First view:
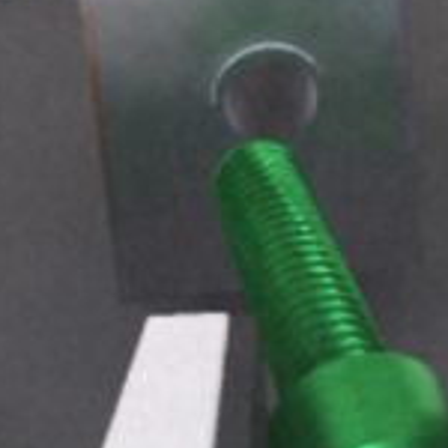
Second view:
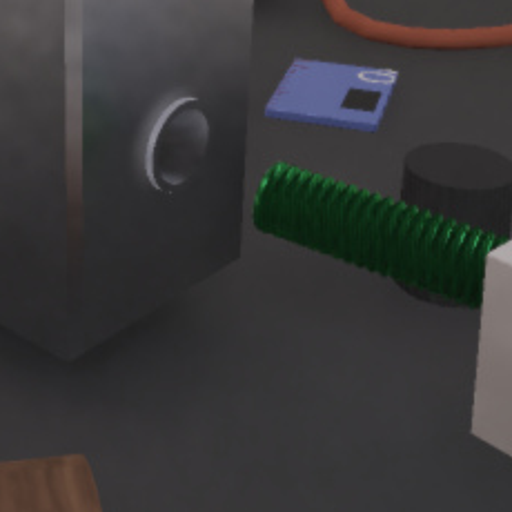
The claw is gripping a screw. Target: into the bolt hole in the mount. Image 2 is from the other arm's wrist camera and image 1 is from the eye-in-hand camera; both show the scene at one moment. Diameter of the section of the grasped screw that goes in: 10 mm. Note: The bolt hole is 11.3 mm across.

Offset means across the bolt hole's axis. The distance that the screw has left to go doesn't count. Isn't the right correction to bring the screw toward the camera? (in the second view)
No
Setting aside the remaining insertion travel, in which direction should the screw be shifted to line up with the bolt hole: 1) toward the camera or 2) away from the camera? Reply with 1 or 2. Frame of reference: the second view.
2
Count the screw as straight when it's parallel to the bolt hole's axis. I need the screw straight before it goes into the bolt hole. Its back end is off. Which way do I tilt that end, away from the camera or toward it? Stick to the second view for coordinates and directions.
Toward the camera.
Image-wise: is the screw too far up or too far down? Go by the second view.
Too far down
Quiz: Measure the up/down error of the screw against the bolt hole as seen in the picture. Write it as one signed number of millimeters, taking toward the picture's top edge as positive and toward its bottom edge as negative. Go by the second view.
-2.1 mm
